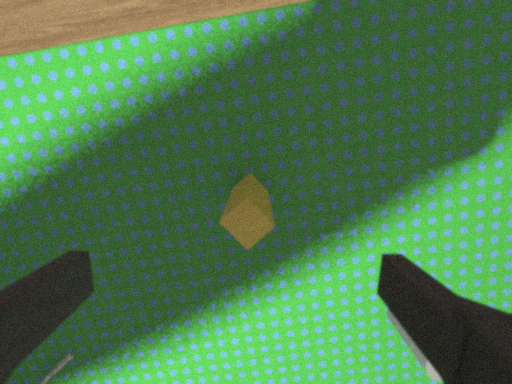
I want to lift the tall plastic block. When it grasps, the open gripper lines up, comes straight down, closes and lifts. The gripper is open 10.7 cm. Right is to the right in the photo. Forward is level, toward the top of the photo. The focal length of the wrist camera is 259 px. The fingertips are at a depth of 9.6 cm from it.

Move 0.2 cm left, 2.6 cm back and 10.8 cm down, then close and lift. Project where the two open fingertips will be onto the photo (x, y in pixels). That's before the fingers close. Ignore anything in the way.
(176, 229) and (310, 230)

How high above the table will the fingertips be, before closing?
5.9 cm

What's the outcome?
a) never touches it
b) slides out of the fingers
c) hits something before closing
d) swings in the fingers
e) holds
b

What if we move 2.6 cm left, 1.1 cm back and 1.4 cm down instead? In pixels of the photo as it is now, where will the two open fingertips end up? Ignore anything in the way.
(54, 278) and (300, 280)

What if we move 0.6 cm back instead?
(94, 285) and (377, 288)

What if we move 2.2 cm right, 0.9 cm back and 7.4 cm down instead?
(196, 225) and (358, 226)

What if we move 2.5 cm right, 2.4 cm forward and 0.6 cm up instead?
(146, 216) and (471, 219)
